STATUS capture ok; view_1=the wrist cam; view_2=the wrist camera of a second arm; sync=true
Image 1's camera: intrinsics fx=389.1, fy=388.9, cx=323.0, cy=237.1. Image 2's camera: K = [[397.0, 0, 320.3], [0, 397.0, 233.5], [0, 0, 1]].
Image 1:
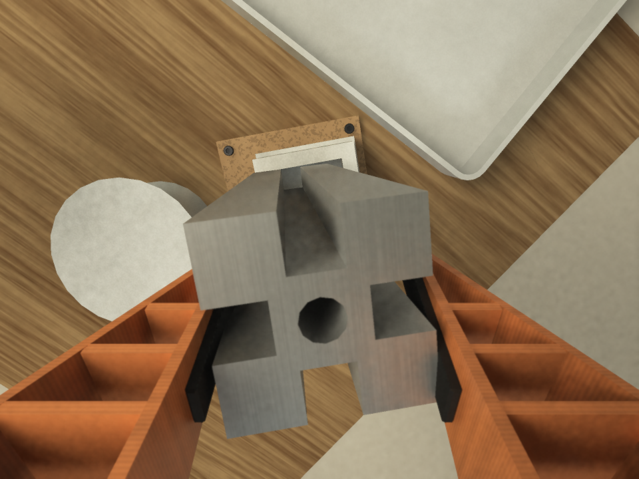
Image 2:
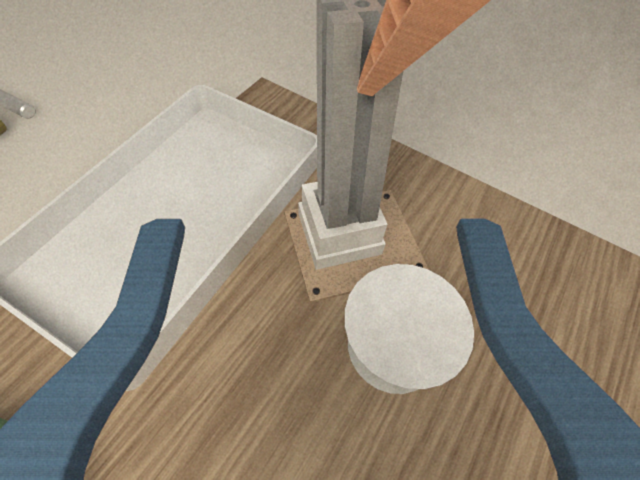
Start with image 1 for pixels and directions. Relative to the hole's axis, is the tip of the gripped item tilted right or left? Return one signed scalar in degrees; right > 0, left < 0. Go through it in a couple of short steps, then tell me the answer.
Tip at [295, 204]
50 mm back along its center line: [300, 226]
If it were straight, that would be at [282, 231]
The difference has a component of 18.1 px right
At about 3.41 px/mm, that's 18.1 / 3.41 = 5.3 mm
Its rear end leans asin(5.3 / 50) = 6° that way, so its tip points left
Answer: -6
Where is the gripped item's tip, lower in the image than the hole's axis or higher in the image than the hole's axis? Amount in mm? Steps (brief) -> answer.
Tip at [295, 204], hole at [311, 201]
Gap along the axis ≈ 6.3 mm
Pushed straight in, it lands at [296, 201]
Its miss has a component of 0.9 px down in the image
Scale that way ≈ 2.29 px/mm
Offset = 0.9 / 2.29 = 0.4 mm
Answer: lower, 0.4 mm
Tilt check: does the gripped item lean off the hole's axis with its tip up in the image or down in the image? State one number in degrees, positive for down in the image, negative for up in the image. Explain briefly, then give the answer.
Tip at [295, 204]
50 mm back along its center line: [300, 226]
If it were straight, that would be at [282, 231]
The difference has a component of 4.6 px up in the image
At about 3.33 px/mm, that's 4.6 / 3.33 = 1.4 mm
Its rear end leans asin(1.4 / 50) = 2° that way, so its tip points down in the image
Answer: 2
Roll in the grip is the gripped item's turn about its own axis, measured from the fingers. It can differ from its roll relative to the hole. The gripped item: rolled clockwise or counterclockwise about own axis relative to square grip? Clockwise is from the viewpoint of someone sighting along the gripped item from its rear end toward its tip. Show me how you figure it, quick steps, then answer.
Across its tip, its midline runs from [259, 209] to [330, 199]
Square in the fingers, that would run from [259, 204] to [331, 203]
So it's rolled about 7° counterclockwise
Answer: counterclockwise
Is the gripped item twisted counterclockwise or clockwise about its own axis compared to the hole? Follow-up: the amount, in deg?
clockwise, 3°
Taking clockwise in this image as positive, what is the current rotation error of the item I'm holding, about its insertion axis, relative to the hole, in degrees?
+3°
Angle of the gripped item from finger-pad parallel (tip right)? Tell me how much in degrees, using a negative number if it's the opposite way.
-6
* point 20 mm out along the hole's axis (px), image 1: [310, 208]
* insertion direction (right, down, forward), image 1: [0.01, -0.24, 0.97]
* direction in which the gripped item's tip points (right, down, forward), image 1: [-0.10, -0.21, 0.97]
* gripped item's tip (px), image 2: [346, 206]
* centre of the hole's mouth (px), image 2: [343, 204]
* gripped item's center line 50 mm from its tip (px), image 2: [351, 140]
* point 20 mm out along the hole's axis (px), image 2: [346, 183]
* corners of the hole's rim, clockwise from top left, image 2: [313, 189], [358, 181], [375, 218], [326, 229]
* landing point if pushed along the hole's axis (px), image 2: [345, 212]
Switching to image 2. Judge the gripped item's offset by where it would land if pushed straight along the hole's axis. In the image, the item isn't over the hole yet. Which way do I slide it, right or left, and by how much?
Left, 2.1 mm
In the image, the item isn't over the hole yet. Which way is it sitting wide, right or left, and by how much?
Right, 2.1 mm
